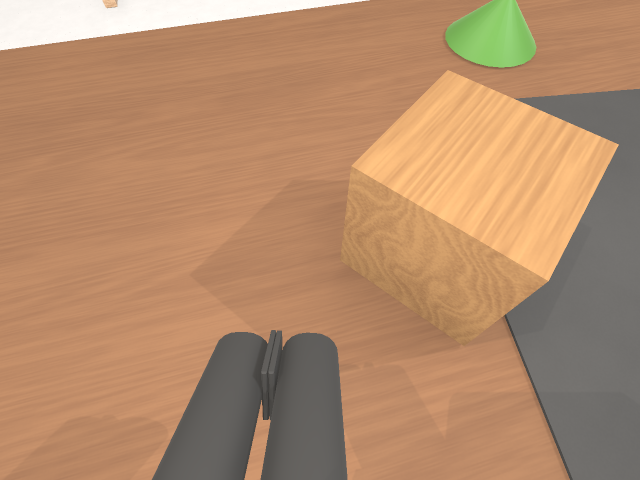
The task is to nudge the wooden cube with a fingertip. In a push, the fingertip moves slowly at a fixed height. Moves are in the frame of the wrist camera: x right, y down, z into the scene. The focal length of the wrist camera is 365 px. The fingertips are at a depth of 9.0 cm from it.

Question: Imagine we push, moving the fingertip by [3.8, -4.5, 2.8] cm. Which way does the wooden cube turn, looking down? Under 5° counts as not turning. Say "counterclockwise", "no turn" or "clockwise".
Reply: clockwise

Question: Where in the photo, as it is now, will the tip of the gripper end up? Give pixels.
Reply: [404, 183]

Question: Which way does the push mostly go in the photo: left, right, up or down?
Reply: up
